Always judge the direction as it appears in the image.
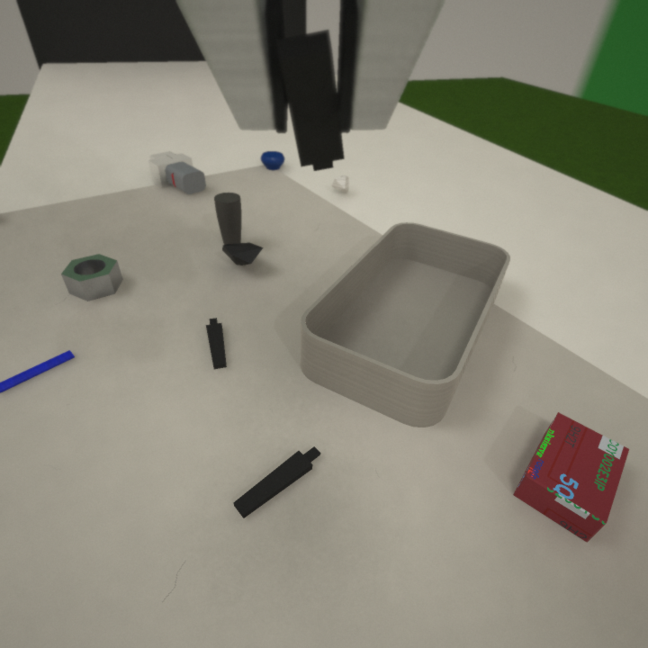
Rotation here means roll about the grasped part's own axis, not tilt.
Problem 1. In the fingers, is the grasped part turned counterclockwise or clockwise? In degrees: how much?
counterclockwise, 8.4 deg
